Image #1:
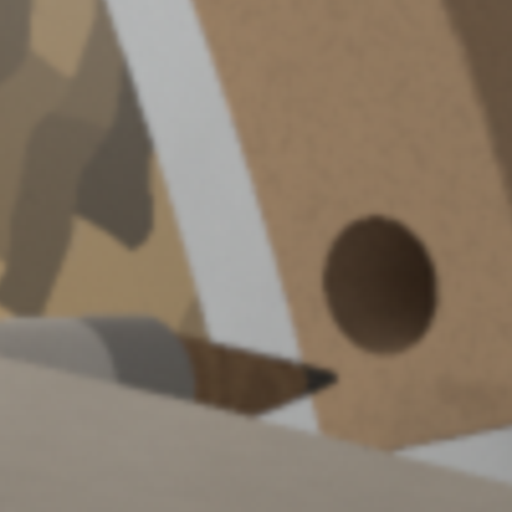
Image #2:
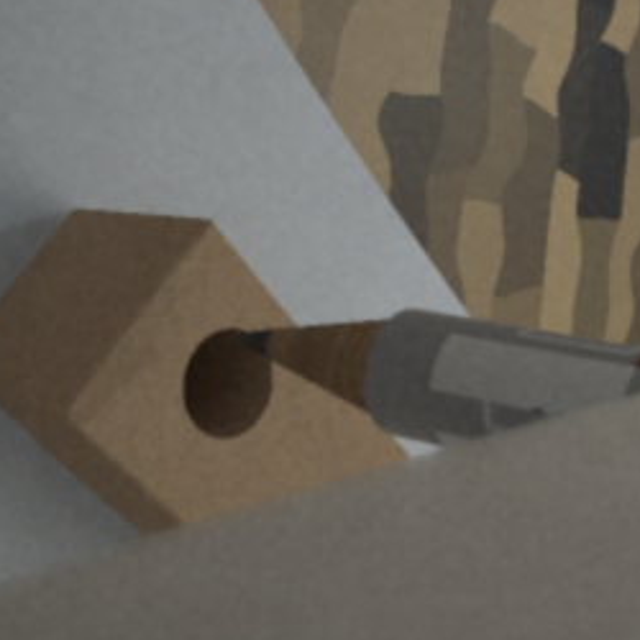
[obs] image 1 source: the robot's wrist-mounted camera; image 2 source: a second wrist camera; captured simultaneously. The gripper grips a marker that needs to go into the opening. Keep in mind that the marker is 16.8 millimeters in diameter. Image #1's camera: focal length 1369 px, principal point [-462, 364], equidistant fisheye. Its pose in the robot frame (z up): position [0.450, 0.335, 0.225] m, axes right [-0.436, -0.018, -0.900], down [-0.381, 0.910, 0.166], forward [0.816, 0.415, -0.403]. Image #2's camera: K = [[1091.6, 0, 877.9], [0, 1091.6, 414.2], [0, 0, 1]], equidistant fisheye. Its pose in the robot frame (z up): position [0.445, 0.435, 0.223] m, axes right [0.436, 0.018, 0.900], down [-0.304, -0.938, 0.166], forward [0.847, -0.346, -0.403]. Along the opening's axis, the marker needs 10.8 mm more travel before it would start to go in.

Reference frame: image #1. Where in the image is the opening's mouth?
[379, 286]
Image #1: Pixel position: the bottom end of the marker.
[333, 377]
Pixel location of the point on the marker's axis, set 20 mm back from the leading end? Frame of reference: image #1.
[223, 386]
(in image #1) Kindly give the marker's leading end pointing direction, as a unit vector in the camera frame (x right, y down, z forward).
[0.96, -0.04, 0.29]
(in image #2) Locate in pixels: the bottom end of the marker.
[242, 337]
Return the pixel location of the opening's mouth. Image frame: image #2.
[228, 383]
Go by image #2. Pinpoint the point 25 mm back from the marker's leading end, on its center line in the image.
[363, 363]
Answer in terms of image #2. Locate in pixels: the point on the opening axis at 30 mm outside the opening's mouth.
[337, 415]
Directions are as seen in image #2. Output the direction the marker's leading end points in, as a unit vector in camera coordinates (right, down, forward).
[-0.96, -0.17, 0.24]
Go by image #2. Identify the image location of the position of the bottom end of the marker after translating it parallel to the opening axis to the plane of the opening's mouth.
[207, 329]
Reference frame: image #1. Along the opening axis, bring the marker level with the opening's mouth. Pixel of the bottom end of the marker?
[376, 362]
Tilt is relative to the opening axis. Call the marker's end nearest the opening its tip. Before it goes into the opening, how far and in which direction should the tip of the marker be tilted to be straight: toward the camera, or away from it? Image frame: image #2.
10° away from the camera
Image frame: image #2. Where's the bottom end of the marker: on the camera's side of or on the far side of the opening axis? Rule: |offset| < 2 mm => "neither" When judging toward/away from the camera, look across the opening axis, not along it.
Camera's side
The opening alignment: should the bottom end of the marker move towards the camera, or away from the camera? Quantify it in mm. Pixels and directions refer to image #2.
6.5 mm away
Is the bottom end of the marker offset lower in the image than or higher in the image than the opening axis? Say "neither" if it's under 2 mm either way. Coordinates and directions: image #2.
Higher
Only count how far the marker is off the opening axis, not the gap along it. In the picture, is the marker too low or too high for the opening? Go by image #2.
It's too high in the picture.
